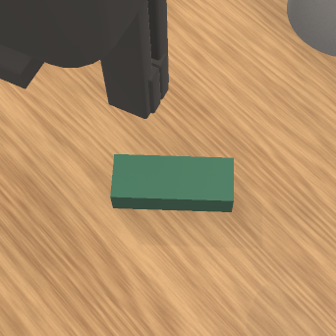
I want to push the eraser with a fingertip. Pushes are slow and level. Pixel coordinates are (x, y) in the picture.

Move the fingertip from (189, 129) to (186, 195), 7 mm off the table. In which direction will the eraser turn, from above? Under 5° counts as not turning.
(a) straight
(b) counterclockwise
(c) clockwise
c

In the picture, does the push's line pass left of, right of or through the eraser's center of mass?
Right of it

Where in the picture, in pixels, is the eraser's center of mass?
(173, 183)

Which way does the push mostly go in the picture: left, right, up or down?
down
